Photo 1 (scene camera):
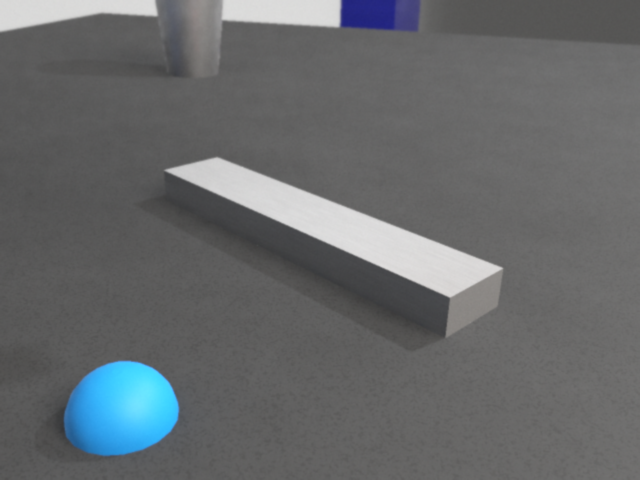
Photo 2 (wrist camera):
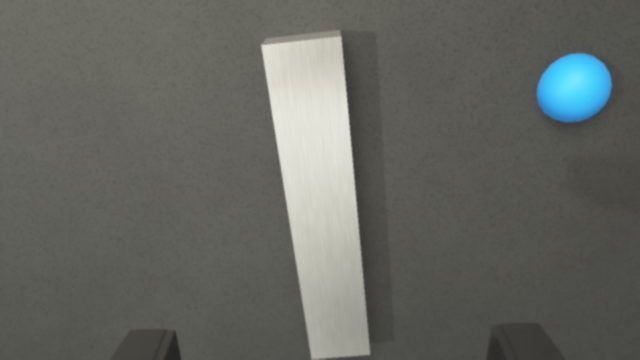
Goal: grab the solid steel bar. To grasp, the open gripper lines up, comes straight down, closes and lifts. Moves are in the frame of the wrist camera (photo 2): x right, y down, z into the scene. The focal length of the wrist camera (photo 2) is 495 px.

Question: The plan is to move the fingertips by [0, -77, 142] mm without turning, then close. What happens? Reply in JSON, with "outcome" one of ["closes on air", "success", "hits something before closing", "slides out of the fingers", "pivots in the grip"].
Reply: {"outcome": "pivots in the grip"}

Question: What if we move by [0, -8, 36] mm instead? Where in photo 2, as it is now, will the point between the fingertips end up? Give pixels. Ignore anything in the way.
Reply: [330, 291]
